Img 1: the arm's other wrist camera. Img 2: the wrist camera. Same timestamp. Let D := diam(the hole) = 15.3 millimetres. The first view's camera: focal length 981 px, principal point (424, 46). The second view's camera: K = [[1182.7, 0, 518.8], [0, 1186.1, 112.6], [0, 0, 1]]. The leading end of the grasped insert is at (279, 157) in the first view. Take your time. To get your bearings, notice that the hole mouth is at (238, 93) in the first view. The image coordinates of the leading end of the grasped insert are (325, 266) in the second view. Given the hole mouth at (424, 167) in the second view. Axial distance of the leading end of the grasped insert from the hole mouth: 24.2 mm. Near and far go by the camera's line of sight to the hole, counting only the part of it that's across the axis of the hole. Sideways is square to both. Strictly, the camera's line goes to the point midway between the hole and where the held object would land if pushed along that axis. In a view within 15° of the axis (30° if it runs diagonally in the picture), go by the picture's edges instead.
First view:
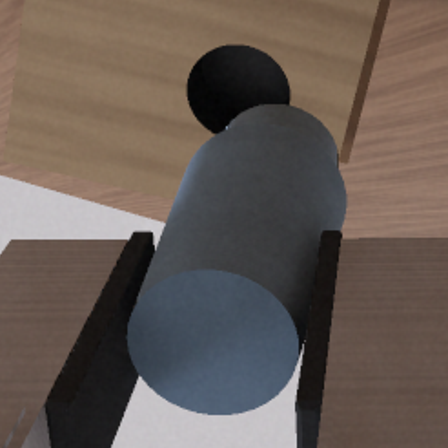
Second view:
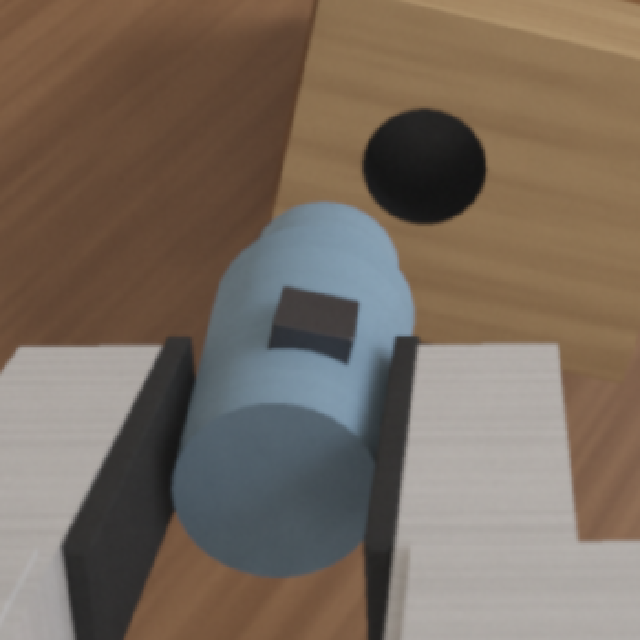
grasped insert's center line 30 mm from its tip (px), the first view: (230, 296)
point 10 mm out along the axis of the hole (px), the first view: (225, 120)
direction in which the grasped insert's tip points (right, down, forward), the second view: [-0.06, -0.32, 0.95]
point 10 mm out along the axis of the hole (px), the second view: (421, 199)
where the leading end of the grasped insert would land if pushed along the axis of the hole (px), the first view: (301, 85)
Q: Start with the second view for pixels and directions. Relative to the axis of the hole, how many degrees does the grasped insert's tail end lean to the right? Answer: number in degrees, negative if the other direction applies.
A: 1
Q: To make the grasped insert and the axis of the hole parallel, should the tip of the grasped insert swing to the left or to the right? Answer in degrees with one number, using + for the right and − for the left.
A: 1
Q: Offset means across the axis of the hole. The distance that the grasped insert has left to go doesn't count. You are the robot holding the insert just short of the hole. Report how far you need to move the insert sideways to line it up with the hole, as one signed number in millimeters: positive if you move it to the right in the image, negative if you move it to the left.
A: +8.9 mm
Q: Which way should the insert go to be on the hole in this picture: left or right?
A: right
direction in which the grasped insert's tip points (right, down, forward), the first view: [0.02, -0.33, 0.94]
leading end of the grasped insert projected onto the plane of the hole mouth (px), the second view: (348, 178)
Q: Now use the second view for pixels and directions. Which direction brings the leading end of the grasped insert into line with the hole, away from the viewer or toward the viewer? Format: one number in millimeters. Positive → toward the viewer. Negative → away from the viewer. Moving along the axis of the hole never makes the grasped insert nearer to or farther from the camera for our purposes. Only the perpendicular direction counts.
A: 3.1
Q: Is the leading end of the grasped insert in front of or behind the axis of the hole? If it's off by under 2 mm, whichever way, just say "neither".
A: behind
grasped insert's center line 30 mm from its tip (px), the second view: (289, 434)
